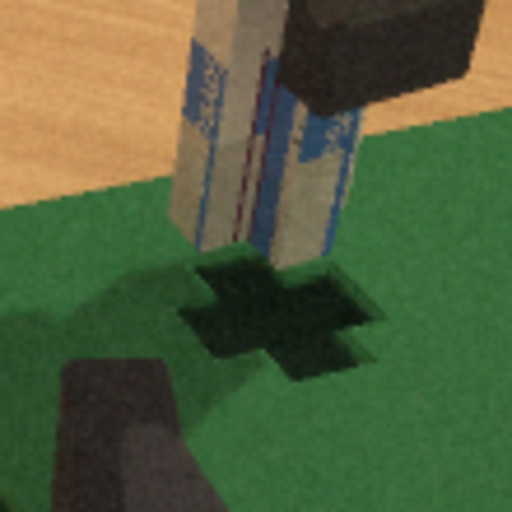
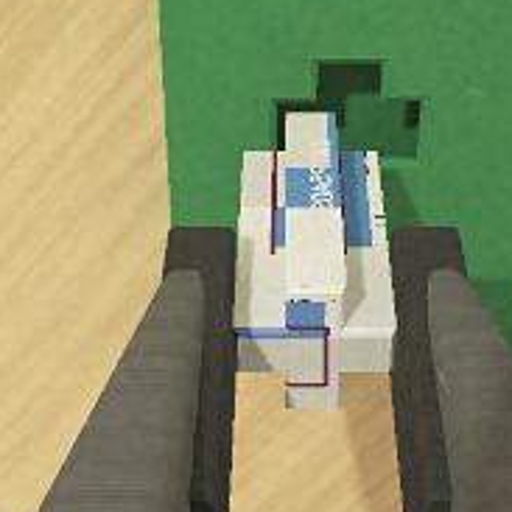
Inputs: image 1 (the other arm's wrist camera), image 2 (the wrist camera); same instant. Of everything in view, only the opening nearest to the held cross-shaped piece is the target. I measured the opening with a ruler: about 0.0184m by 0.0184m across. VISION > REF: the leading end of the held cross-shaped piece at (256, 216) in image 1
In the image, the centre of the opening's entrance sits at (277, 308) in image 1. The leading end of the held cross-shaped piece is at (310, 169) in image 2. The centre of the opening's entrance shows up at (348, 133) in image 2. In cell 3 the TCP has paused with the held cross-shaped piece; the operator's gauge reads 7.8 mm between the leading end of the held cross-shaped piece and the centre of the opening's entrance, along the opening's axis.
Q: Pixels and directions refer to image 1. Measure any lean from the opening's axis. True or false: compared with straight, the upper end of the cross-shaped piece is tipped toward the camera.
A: True
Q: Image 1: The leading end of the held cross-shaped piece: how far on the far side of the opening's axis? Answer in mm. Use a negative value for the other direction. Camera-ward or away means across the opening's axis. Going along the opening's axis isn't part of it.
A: 2.8
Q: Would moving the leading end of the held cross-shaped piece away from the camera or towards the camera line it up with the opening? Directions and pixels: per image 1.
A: Towards
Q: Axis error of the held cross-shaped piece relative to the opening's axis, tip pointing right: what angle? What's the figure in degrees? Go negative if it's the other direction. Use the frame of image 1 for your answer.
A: 5
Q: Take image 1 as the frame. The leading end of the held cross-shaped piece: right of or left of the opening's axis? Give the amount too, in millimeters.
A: Left, 4.4 mm
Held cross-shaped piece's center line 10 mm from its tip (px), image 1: (271, 131)
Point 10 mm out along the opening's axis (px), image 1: (302, 226)
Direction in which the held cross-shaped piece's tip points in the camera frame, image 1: [0.02, 0.71, 0.71]
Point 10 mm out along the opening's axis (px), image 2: (352, 167)
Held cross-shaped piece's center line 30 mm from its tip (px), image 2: (313, 324)
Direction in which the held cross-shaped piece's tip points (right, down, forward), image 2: [0.01, -0.60, 0.80]
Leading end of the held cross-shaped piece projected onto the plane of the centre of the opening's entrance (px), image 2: (308, 142)
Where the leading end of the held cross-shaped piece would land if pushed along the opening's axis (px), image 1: (238, 280)
